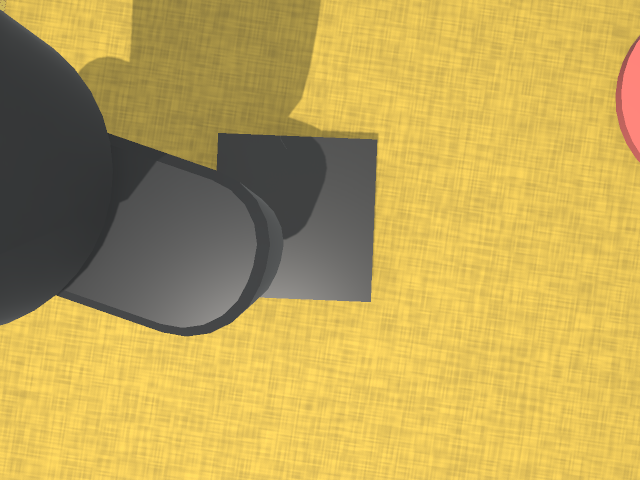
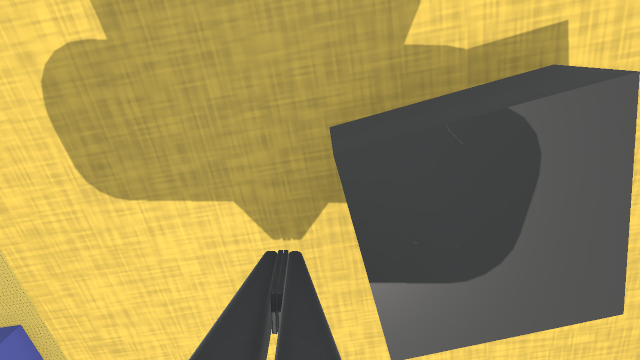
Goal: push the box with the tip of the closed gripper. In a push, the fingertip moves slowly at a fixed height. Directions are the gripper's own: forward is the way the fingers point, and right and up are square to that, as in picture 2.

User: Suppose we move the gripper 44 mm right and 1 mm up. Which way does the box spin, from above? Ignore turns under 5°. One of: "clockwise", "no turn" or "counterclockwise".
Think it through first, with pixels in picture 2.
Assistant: The push goes from (283, 268) to (420, 266).
In picture 2, it goes mostly right.
The center of mass is at (470, 217). Projected to the push's height, it's at (474, 221).
The push's line passes below the center of mass.
Pushing right, below the center of mass, turns it counterclockwise.
Answer: counterclockwise

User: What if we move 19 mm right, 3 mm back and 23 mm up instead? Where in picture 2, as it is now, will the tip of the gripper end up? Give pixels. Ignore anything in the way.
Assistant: (346, 210)
